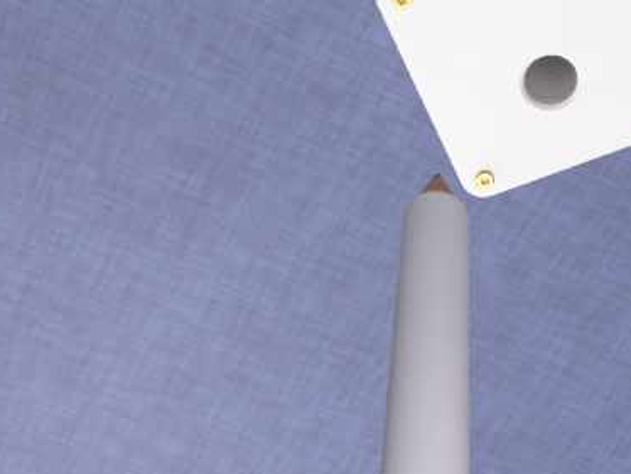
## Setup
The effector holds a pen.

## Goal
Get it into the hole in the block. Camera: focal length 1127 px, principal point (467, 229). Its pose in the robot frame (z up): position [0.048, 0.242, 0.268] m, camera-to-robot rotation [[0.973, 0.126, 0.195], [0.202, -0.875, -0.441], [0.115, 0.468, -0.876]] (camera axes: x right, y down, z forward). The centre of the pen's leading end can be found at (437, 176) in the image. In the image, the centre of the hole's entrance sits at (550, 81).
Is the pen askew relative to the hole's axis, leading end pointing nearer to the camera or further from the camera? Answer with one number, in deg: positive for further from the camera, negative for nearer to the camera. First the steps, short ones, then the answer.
If it were straight, the pen would be seen about 28° from end-on
It's seen about 30° from end-on
Its tail end leans 30 - 28 = 2° further from the camera, so its leading end points nearer to the camera
Answer: -2

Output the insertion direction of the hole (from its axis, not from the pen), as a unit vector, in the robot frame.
[0.10, 0.07, -0.99]

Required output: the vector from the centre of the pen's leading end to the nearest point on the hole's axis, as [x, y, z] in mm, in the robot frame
[22.4, 3.8, 2.5]

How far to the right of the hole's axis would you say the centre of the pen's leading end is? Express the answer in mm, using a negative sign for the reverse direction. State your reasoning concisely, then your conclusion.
Leading end at (437, 176), hole at (550, 81)
Gap along the axis ≈ 43.4 mm
Pushed straight in, it lands at (441, 78)
Its miss has a component of 108.8 px to the left
Scale that way ≈ 4.79 px/mm
Offset = 108.8 / 4.79 = 22.7 mm
Answer: -22.7

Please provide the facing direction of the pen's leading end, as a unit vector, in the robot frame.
[0.10, 0.11, -0.99]

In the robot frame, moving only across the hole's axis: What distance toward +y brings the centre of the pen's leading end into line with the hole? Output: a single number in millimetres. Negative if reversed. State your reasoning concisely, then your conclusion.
Move to the right ≈ 22.7 mm, along [0.96, 0.27, 0.11]
Move further from the camera ≈ 2.5 mm, along [0.28, -0.96, -0.04]
y: 22.7 × 0.27 + 2.5 × -0.96 = 3.7 mm
Answer: 3.7

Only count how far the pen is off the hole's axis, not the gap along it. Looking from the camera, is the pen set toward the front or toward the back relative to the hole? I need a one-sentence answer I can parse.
It is set toward the front.

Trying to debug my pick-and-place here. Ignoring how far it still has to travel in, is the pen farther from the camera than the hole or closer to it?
Closer

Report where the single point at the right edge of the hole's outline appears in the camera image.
(578, 79)

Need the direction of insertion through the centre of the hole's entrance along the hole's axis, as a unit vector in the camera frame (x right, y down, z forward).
[0.00, -0.51, 0.86]

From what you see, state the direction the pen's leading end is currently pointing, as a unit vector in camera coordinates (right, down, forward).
[0.00, -0.54, 0.84]

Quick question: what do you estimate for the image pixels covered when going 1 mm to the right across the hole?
4.8

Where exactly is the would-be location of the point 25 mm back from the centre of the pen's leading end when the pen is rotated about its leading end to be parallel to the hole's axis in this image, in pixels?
(434, 251)
